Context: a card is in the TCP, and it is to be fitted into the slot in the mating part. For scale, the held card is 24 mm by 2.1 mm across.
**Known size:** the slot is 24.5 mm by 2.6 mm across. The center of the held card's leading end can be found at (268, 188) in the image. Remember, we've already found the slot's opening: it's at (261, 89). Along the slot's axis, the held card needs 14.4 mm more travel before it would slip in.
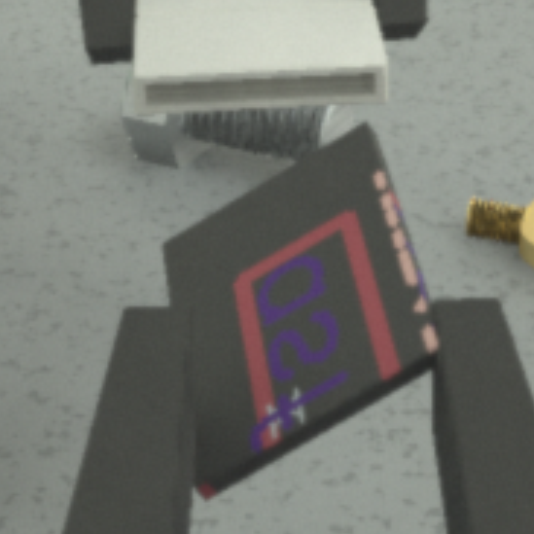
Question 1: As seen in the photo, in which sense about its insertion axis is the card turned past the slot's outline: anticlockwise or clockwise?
anticlockwise

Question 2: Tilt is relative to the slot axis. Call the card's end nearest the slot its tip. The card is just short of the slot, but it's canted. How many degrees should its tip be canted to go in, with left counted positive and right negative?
-4°

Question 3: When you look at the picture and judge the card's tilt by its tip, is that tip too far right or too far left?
The tip is too far left.

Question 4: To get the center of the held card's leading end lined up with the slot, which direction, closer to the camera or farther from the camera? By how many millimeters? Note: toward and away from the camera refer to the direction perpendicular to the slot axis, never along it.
closer, 3.1 mm

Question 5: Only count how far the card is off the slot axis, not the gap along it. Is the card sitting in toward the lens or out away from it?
out

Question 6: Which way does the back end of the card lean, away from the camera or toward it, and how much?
Away from the camera, 6 degrees.

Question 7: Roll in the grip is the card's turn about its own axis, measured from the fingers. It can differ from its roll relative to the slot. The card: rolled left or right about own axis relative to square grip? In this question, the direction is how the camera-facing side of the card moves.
left

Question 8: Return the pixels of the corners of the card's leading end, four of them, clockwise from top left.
(161, 242), (365, 119), (376, 133), (173, 255)

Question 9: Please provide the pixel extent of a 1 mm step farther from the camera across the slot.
8.4

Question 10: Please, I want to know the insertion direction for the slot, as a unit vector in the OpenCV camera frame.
[-0.06, -0.33, 0.94]

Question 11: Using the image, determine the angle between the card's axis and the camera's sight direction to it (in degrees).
38 degrees

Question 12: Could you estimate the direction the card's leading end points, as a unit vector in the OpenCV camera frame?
[-0.15, -0.42, 0.90]

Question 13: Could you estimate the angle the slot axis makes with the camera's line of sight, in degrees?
28 degrees

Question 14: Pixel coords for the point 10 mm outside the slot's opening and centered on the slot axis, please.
(266, 137)

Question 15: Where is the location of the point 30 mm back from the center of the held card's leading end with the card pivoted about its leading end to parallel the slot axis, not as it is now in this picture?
(287, 380)

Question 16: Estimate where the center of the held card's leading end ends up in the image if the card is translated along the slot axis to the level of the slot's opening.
(261, 116)
